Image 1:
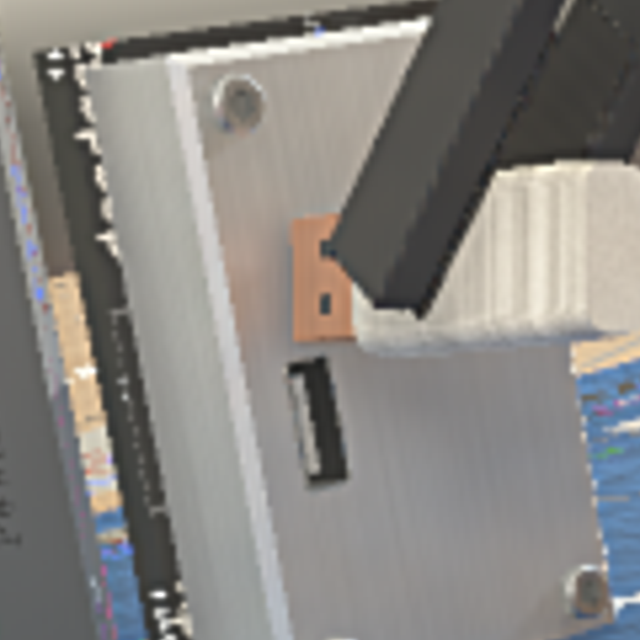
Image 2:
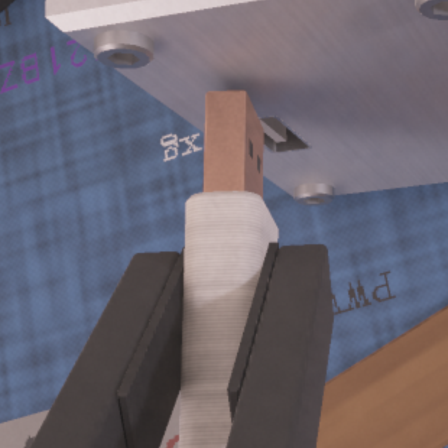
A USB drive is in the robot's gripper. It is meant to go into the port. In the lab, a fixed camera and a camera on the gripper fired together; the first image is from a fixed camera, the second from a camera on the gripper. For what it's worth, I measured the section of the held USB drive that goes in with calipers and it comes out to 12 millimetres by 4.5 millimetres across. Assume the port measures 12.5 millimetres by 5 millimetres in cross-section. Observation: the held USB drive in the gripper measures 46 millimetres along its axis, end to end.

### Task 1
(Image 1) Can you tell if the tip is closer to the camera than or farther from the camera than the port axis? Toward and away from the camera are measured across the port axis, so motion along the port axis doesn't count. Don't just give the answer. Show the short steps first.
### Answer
Image 1: tip at (309, 282), port at (317, 423)
Image 2: tip at (235, 110), port at (274, 135)
Let g be the gap along the axis, d the offset away from image 1's camera, and s the offset downward in image 1
s ≈ -13.7 mm
In image 1 it looks -0.2 mm out along the axis: 0.6 g + 0.8 d + 0.03 s = -0.2
In image 2 it looks -2.8 mm out along the axis: 0.94 g - 0.08 d + 0.32 s = -2.8
Solving: g = 1.6 mm, d = -0.9 mm
Final answer: Closer
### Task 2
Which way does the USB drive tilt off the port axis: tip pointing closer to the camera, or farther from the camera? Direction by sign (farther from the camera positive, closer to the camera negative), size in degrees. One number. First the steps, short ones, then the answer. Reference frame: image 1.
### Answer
Tip at (309, 282)
30 mm back along its center line: (505, 260)
If it were straight, that would be at (509, 268)
The difference has a component of 3.1 px closer to the camera
At about 8.39 px/mm, that's 3.1 / 8.39 = 0.4 mm
Its tail end leans asin(0.4 / 30) = 1° that way, so its tip points farther from the camera
Final answer: 1
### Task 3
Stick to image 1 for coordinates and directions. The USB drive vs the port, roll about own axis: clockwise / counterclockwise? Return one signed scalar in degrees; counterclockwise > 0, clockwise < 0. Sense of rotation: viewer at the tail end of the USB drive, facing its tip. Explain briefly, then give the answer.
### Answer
Across its tip, its midline runs from (309, 220) to (310, 344)
Matched to the port, that would run from (297, 221) to (321, 343)
So it's rolled about 13° clockwise
Final answer: -13
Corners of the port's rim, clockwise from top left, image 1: (286, 364), (326, 355), (349, 480), (309, 490)
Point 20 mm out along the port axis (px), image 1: (446, 420)
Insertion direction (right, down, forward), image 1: [-0.73, -0.05, 0.68]
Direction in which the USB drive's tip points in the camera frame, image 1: [-0.72, -0.03, 0.69]
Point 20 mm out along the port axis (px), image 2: (276, 292)
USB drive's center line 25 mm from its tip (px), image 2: (232, 327)
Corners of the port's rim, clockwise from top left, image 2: (235, 121), (274, 116), (310, 147), (274, 152)
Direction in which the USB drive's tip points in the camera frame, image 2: [-0.03, -0.96, 0.28]
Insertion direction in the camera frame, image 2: [-0.04, -0.96, 0.26]
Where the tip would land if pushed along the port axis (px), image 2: (235, 97)
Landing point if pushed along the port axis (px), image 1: (299, 283)
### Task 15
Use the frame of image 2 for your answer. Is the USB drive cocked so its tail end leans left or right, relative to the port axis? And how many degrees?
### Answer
Left, 1°
